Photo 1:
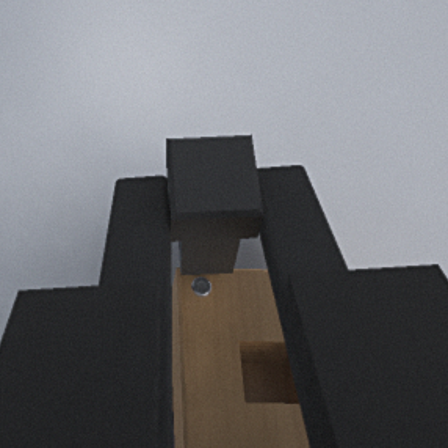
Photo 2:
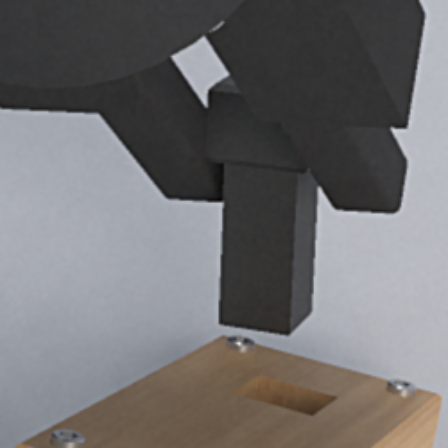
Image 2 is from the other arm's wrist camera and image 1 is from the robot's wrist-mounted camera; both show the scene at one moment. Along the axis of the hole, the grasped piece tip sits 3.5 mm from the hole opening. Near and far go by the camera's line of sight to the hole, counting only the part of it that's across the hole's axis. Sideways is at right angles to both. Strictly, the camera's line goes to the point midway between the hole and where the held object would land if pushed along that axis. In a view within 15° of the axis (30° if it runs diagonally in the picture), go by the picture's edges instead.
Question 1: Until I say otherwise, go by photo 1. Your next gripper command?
Tilt the grasped piece's rear end 9° away from the viewer, pivoting on its leading end. Shift the grasped piece 23.5 mm to the right and 18.0 mm toward the viewer. Then guide it straight in.
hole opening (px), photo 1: [271, 371]
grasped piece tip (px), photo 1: [204, 249]
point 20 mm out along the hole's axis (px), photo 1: [291, 336]
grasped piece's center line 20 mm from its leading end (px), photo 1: [208, 216]
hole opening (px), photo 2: [285, 395]
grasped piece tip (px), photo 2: [265, 319]
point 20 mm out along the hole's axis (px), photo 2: [308, 267]
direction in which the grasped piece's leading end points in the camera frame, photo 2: [-0.02, 0.97, 0.25]
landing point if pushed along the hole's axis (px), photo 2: [261, 339]
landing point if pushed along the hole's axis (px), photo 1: [202, 256]
